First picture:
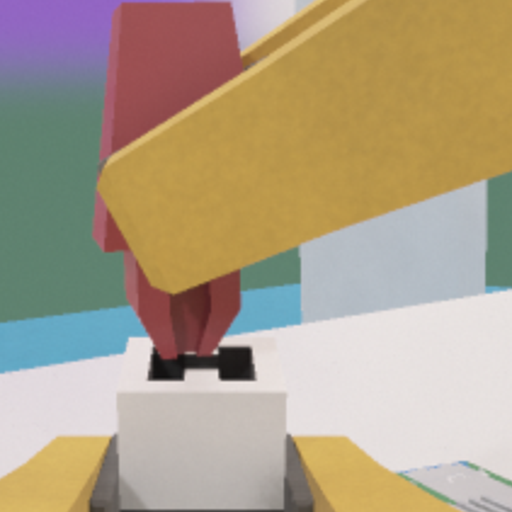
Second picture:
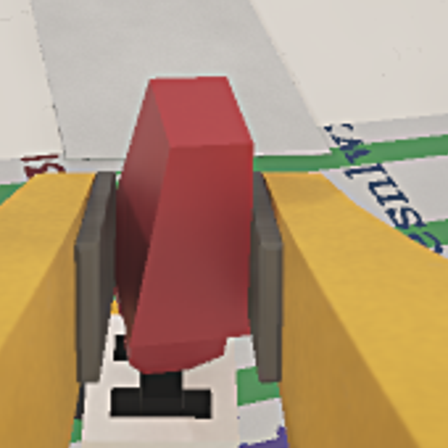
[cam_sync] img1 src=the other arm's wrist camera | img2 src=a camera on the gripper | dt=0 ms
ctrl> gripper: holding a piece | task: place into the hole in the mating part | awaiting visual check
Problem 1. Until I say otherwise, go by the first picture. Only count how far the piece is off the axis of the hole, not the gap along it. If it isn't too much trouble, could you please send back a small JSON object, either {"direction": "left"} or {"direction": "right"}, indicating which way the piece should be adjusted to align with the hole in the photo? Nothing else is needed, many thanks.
{"direction": "right"}
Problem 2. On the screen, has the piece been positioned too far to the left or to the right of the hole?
It has been positioned too far to the left.
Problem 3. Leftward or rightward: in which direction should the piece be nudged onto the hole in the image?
Rightward
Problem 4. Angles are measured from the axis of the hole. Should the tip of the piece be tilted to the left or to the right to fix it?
The tip should be tilted to the left.
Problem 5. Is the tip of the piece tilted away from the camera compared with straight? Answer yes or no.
no
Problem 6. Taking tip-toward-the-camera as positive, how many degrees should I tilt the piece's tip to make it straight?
-5 degrees
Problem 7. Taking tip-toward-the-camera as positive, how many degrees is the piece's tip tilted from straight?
5 degrees
